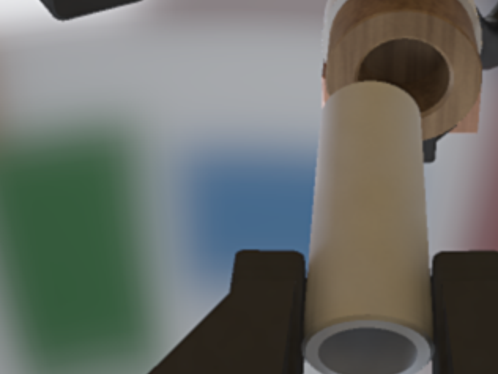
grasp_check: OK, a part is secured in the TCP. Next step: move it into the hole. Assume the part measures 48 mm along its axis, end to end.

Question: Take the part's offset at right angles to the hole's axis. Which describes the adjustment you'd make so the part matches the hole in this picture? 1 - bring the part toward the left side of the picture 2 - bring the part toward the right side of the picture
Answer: 2
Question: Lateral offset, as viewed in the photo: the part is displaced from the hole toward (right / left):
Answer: Left
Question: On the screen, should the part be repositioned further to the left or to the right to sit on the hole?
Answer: It should be repositioned further to the right.
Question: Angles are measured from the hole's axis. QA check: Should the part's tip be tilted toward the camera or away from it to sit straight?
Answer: The tip should be tilted 5° away from the camera.
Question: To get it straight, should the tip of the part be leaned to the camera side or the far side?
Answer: Lean it 5° to the far side.
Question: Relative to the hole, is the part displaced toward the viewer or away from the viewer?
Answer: Toward the viewer
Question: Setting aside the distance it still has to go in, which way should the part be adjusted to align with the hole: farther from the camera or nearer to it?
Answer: Farther
